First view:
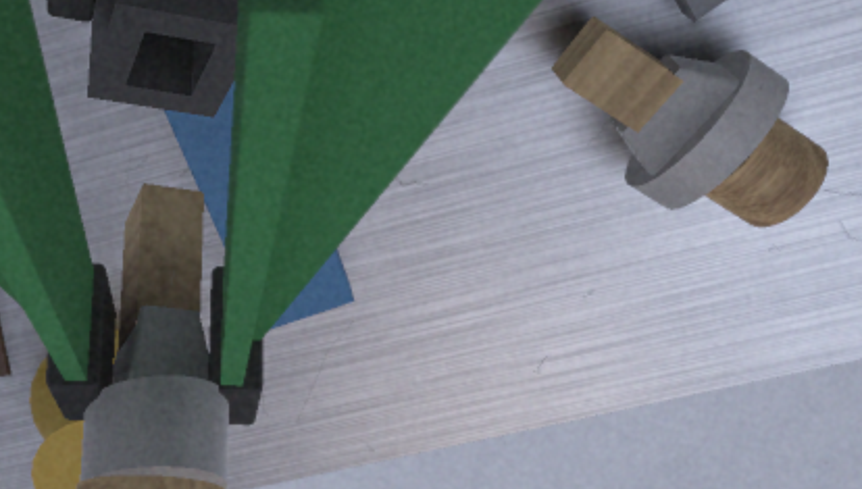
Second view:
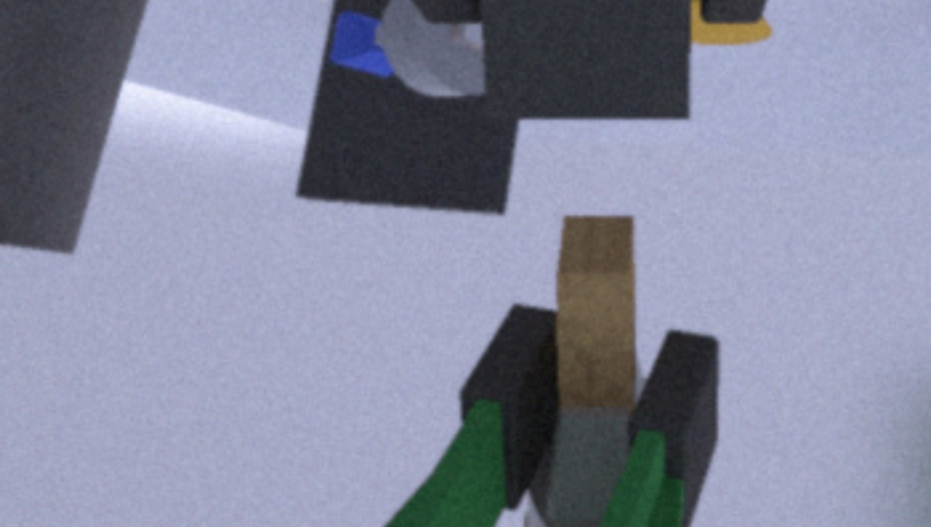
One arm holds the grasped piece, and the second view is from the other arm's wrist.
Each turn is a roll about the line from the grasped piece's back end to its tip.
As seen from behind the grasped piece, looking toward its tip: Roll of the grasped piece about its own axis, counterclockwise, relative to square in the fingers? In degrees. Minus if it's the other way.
-15.0
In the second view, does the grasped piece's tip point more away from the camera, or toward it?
Toward
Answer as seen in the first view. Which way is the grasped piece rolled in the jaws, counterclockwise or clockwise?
Clockwise
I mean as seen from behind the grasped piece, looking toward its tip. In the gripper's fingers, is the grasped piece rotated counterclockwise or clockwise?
Clockwise
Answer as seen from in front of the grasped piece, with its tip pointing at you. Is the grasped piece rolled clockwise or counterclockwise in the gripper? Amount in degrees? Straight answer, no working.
Counterclockwise, 15.0 degrees
